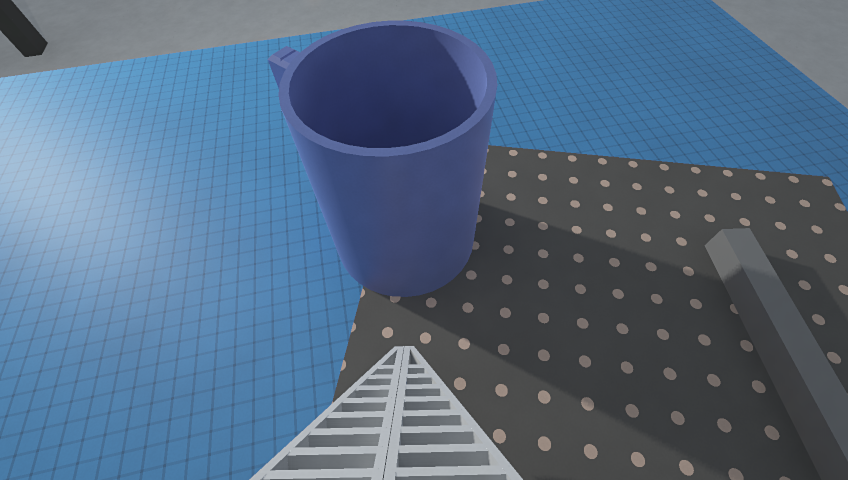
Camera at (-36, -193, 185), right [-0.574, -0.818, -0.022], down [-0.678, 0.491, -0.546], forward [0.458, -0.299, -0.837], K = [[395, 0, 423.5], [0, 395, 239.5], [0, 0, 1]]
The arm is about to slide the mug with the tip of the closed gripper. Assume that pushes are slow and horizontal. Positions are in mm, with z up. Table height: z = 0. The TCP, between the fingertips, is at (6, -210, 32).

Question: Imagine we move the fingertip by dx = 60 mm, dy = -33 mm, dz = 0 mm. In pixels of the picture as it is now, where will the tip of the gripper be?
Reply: (393, 217)

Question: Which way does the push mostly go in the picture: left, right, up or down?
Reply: up

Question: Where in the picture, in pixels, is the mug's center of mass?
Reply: (389, 177)

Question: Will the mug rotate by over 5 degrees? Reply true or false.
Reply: false
